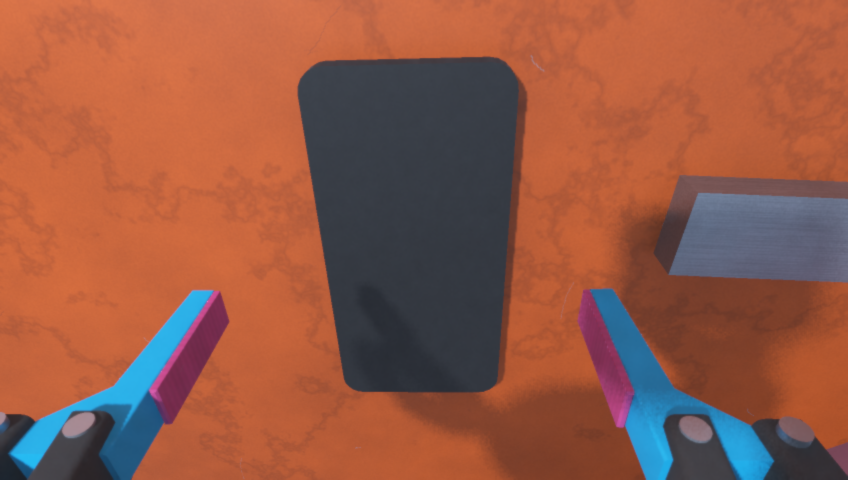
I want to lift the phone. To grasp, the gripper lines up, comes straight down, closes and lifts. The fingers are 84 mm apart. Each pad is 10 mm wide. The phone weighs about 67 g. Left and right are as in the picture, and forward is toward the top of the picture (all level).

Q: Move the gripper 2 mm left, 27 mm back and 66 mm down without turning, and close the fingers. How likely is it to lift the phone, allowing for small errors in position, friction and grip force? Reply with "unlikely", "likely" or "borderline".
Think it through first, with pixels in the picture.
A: Open fingertips: [300, 251] and [519, 249]
Their height above the table: 5 mm
Way in: clear.
The fingers overlap it by 4 mm from their tips.
Width at the pads: 68 mm
Once gripped, the pads press on it head-on.
Weight: about 67 g
Center of mass: [415, 255], 3 mm horizontally from the middle of where it's gripped
The pads can hold that.
Answer: likely

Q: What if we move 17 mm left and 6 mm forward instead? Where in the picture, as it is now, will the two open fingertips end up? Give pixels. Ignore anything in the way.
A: [145, 283] and [507, 281]

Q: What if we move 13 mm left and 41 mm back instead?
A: [212, 418] and [508, 420]

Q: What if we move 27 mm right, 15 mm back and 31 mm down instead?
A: [361, 281] and [637, 280]

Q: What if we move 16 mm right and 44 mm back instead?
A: [312, 426] and [609, 428]

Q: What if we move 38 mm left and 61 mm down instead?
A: [185, 192] and [424, 190]

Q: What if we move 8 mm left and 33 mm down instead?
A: [241, 235] and [525, 233]

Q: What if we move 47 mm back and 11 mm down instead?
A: [272, 402] and [544, 403]
